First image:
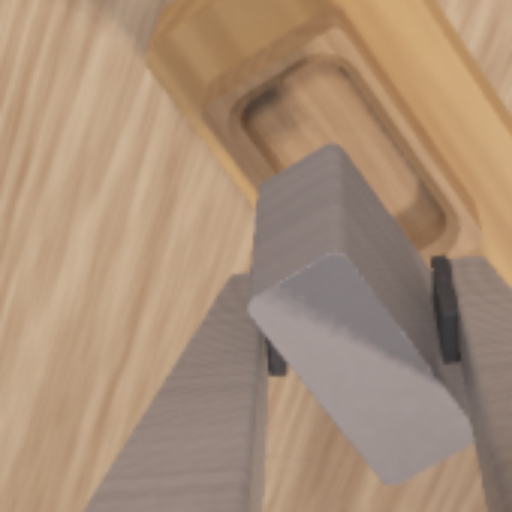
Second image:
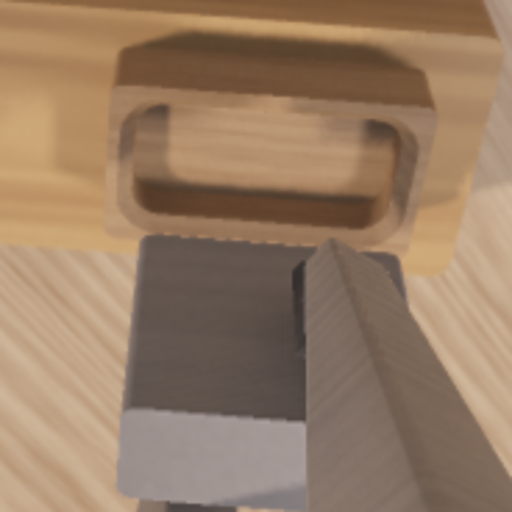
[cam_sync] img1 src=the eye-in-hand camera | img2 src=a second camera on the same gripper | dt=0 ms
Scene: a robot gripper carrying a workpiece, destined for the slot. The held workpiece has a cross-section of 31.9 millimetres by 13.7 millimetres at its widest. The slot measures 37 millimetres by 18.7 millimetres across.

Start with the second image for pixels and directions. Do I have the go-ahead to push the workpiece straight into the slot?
Yes. It's lined up and straight, so slide it straight in.
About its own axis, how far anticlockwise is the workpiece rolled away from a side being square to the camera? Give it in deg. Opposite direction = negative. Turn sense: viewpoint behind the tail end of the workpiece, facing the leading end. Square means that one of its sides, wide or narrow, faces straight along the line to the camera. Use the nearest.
-8
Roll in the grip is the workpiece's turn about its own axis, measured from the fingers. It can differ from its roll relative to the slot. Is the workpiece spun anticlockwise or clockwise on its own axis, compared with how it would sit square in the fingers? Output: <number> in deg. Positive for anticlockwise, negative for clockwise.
29
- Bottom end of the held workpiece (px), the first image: (357, 248)
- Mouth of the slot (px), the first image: (346, 178)
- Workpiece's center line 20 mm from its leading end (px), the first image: (362, 326)
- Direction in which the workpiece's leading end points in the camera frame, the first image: [-0.05, -0.37, 0.93]
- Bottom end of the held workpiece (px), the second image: (264, 285)
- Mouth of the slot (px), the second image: (264, 176)
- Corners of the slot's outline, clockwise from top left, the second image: (135, 109), (409, 129), (385, 239), (128, 220)
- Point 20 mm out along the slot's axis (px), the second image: (268, 263)
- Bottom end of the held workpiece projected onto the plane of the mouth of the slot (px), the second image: (260, 182)
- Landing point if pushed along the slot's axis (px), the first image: (353, 176)
